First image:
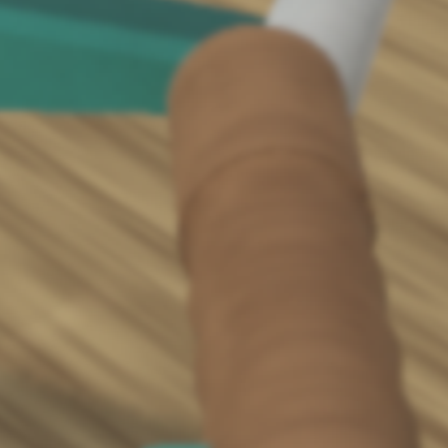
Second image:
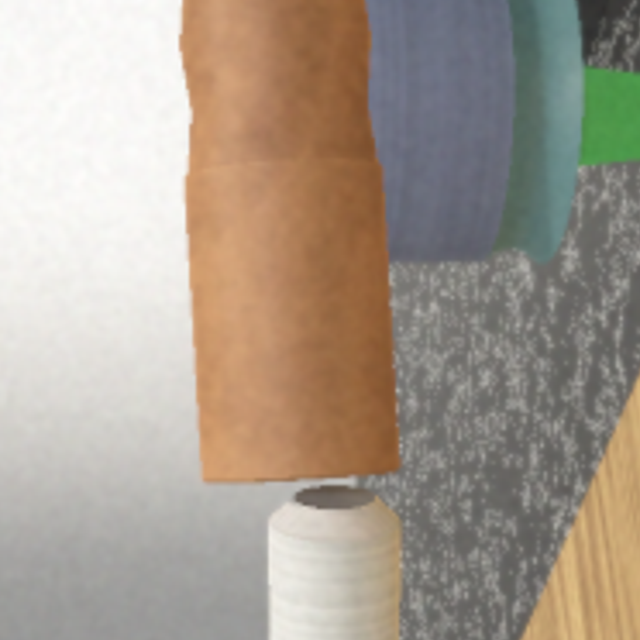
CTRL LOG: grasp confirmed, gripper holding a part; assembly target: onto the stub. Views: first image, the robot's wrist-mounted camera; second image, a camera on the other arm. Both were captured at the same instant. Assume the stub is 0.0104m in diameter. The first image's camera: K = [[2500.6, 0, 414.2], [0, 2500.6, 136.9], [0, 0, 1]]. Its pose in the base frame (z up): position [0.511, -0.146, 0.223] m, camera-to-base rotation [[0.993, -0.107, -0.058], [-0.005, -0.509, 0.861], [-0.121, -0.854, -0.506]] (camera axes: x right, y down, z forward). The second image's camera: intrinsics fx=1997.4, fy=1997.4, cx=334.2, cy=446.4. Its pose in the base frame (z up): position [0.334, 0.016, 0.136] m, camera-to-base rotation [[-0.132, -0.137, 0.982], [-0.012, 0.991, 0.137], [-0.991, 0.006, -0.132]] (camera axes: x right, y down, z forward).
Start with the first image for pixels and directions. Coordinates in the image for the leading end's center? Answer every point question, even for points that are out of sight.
[257, 105]
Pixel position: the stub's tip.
[290, 120]
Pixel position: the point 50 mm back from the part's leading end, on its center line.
[306, 422]
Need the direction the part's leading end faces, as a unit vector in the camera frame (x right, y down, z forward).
[-0.12, -0.44, 0.89]
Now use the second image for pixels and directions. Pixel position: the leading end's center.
[301, 477]
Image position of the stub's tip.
[334, 497]
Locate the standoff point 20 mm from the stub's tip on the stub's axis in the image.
[334, 246]
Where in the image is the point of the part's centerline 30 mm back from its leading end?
[278, 88]
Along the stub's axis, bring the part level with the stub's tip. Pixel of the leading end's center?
[301, 506]
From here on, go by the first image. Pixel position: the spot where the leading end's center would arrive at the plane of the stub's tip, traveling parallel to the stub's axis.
[262, 92]
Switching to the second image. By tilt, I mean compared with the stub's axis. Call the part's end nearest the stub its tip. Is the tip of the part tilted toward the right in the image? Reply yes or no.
yes
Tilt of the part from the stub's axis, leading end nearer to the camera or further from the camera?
nearer
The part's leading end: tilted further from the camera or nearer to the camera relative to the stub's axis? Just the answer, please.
nearer
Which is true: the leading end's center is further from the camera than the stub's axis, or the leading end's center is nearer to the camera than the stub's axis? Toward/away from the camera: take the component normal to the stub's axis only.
nearer
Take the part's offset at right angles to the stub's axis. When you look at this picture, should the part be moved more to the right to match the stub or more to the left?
right
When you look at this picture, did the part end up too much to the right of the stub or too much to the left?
left
